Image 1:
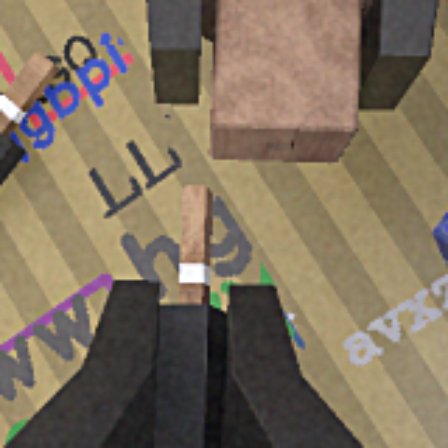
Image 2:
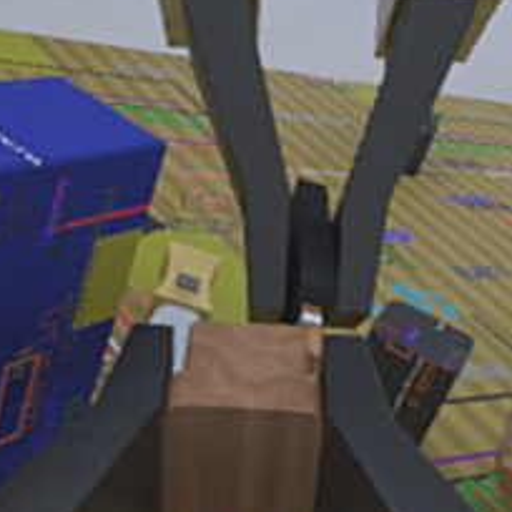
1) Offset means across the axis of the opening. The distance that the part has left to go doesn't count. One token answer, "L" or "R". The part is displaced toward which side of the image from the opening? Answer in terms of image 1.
L
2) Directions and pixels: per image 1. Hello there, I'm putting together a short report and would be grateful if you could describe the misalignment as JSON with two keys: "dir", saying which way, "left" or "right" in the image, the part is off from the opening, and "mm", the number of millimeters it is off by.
{"dir": "left", "mm": 9.6}
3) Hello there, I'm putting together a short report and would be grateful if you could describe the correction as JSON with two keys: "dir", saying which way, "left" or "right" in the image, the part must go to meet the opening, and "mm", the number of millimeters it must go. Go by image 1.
{"dir": "right", "mm": 9.6}
